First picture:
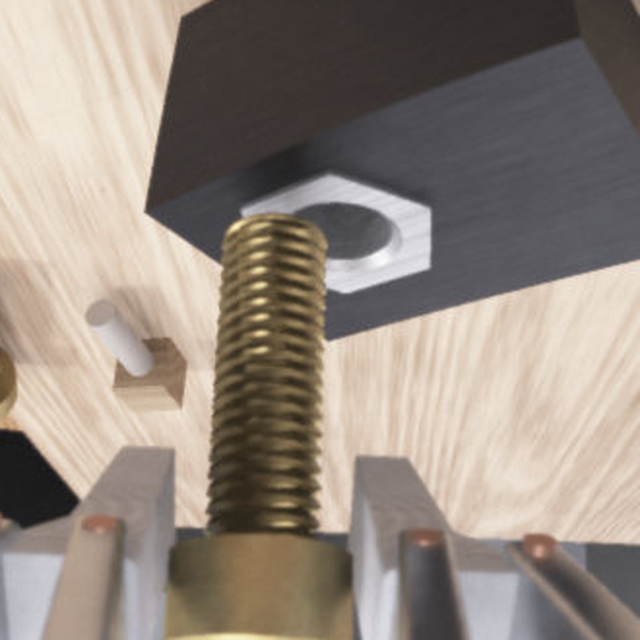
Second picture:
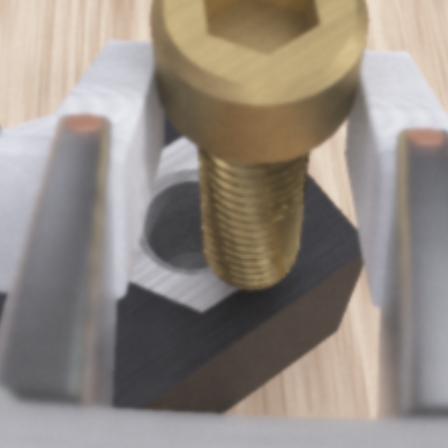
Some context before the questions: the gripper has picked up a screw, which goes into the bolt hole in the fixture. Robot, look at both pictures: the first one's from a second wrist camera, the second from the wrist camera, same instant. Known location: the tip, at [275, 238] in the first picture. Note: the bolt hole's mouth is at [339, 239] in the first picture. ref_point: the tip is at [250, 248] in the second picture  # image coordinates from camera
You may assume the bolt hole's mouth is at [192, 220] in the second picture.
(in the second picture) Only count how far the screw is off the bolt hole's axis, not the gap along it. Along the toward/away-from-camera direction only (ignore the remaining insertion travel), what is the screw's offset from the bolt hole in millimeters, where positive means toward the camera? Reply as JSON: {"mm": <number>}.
{"mm": 9}
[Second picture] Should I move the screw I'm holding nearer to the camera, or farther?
I should move it farther.
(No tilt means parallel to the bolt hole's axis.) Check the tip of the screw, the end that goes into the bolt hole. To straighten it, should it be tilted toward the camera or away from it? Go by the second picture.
Away from it
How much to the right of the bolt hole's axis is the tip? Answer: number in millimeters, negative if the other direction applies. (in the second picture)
+13
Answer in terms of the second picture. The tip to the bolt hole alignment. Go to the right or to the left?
Left
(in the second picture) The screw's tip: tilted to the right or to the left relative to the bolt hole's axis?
Right
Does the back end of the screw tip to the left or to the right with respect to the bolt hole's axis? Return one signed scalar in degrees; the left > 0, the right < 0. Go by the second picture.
+2
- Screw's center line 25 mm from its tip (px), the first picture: [269, 356]
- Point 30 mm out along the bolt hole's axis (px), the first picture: [332, 370]
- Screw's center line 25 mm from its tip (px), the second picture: [252, 190]
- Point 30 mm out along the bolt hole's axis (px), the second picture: [191, 154]
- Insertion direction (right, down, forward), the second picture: [-0.09, 0.50, 0.86]
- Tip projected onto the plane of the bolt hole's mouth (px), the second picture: [248, 261]
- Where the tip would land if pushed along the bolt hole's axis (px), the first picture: [277, 208]
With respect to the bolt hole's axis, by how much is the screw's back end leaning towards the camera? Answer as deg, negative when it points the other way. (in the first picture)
-2
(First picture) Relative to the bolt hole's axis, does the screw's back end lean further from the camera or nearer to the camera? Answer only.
Further
